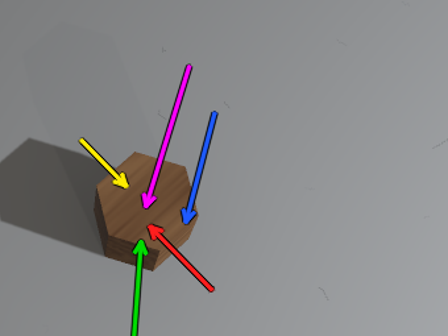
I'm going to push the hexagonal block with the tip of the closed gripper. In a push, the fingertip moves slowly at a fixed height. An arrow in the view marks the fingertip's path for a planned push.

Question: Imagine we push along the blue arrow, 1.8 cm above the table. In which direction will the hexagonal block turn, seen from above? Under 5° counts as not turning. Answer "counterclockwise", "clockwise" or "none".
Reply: clockwise

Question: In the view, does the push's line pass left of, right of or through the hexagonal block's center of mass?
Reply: Right of it

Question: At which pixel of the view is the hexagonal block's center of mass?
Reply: (144, 213)

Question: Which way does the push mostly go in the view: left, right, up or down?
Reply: down

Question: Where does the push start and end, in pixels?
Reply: From (214, 113) to (186, 221)
